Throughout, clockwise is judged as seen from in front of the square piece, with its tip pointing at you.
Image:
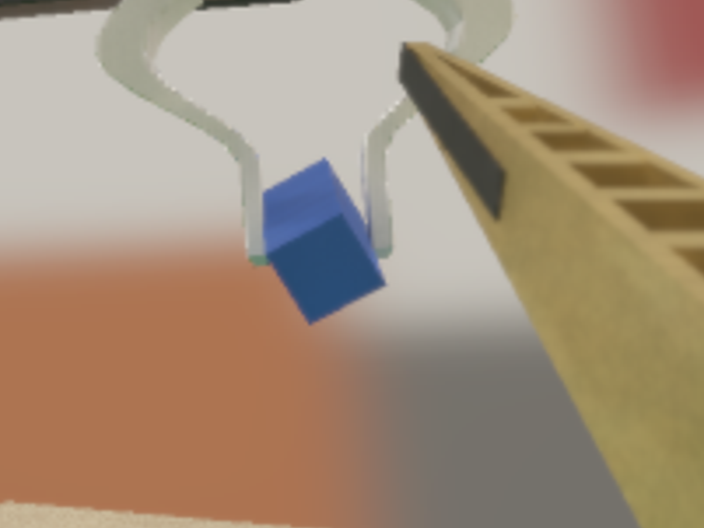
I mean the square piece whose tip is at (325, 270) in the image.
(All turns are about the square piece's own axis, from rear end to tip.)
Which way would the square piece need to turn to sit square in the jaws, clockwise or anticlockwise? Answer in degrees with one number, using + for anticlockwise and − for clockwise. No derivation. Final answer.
-26

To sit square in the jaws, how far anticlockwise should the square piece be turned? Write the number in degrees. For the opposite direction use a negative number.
-26
